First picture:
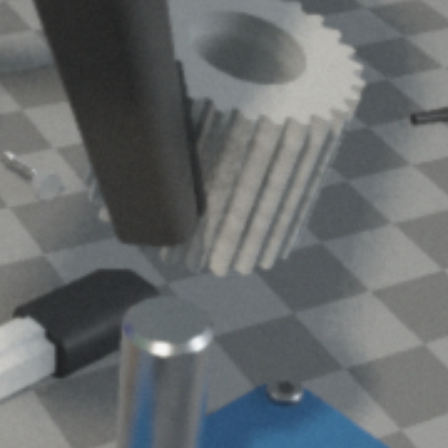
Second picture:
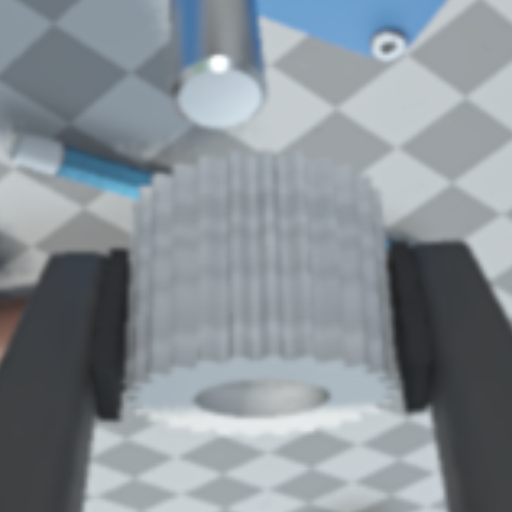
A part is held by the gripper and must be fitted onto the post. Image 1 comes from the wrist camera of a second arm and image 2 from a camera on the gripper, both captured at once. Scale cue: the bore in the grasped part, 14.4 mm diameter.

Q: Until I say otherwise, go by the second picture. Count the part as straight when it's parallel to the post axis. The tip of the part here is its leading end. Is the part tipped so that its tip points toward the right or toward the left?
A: Its tip points toward the right.

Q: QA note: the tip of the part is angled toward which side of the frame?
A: Right

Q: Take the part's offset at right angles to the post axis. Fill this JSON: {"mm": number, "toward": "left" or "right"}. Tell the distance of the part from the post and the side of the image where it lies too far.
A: {"mm": 3.4, "toward": "right"}

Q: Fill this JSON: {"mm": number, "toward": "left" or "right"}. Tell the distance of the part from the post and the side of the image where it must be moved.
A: {"mm": 3.4, "toward": "left"}

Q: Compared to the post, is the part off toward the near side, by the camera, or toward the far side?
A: Toward the far side, 1.5 mm.

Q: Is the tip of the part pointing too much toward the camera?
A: Yes
